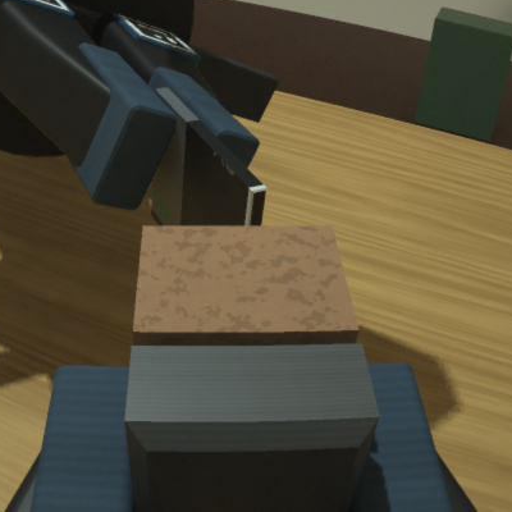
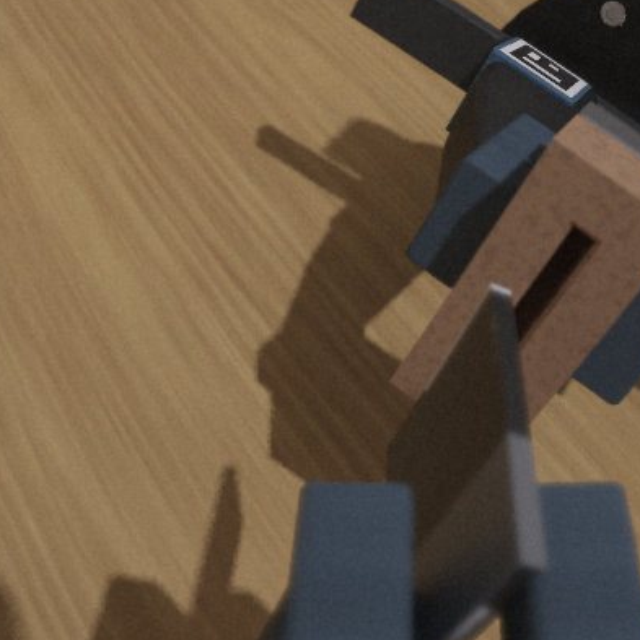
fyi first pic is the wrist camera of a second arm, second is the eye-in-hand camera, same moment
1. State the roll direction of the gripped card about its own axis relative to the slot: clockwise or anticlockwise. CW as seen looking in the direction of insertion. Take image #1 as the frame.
anticlockwise

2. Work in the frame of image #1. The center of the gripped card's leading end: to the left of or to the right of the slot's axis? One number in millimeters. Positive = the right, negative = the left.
+3.3

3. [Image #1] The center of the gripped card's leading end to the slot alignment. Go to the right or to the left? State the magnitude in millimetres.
3.3 mm left

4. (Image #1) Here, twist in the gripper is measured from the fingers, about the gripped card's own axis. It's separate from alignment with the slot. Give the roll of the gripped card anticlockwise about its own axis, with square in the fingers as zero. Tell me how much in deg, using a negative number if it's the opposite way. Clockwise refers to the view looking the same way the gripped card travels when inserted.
-24

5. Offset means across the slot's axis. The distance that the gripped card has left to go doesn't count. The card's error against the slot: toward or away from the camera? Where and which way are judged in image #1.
Away

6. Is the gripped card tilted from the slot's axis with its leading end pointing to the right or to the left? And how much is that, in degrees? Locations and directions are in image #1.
24 degrees right

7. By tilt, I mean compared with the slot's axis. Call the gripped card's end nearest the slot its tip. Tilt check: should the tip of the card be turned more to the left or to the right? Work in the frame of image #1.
left
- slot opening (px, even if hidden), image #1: [230, 368]
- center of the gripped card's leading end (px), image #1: [250, 266]
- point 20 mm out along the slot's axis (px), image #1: [224, 255]
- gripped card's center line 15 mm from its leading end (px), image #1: [201, 207]
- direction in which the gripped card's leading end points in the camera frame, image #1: [0.41, 0.48, -0.77]
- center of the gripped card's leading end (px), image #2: [444, 374]
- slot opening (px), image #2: [525, 314]
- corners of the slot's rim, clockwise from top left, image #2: [572, 226], [594, 243], [482, 392], [462, 377]
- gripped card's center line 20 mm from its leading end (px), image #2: [449, 529]
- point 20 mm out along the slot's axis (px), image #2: [472, 394]
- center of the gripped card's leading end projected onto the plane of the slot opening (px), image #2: [498, 302]
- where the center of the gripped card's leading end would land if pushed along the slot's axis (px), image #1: [260, 373]

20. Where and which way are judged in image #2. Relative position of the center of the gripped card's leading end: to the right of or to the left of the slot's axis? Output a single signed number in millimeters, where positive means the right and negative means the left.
-3.4
